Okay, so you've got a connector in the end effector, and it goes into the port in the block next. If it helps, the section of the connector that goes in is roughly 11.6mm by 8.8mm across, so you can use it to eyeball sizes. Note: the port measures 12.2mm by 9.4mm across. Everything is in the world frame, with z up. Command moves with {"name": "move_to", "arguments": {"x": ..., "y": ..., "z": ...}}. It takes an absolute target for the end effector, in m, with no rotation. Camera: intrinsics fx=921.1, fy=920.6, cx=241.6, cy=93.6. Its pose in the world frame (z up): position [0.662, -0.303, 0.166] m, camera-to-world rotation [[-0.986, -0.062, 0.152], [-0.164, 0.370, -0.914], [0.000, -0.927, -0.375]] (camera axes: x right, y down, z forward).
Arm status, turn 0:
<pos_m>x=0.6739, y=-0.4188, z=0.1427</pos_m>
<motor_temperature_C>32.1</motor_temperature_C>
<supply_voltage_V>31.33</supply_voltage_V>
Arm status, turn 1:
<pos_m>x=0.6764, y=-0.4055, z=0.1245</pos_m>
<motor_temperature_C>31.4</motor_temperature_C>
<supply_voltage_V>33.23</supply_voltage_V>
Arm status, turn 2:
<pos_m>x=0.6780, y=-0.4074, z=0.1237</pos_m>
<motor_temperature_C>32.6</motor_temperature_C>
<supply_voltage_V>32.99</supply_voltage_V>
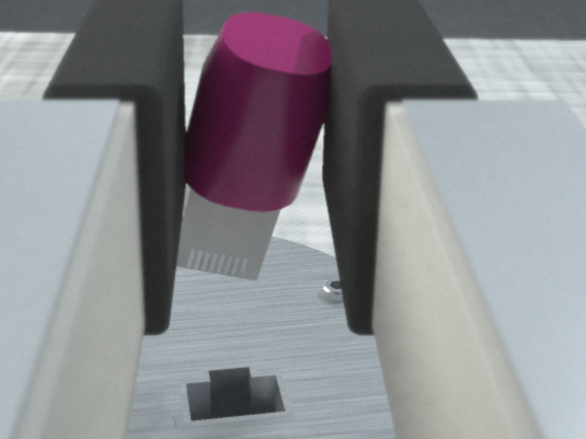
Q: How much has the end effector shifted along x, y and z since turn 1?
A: x=0.0016, y=-0.0019, z=-0.0008

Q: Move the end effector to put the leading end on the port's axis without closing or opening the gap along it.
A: {"name": "move_to", "arguments": {"x": 0.6737, "y": -0.3980, "z": 0.1237}}
